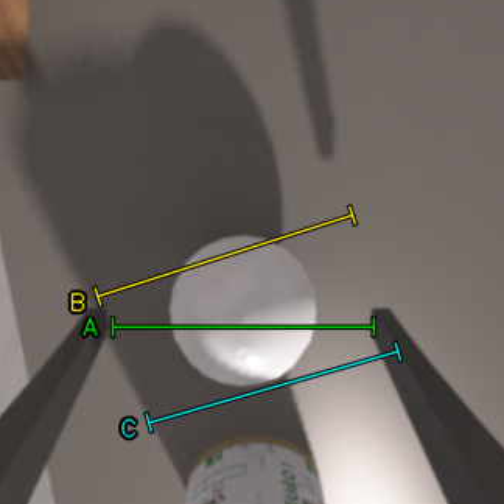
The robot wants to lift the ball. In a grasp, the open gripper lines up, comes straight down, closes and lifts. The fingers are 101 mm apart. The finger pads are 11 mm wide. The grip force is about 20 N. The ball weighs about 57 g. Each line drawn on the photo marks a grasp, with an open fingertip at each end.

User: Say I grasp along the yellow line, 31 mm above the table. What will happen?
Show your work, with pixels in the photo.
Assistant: Open fingertips: [97, 296] and [352, 215]
Way in: clear.
The fingers overlap it by 18 mm from their tips.
They meet a corner or a slope.
That's too steep for friction to hold.
Answer: It slips out as the fingers close.
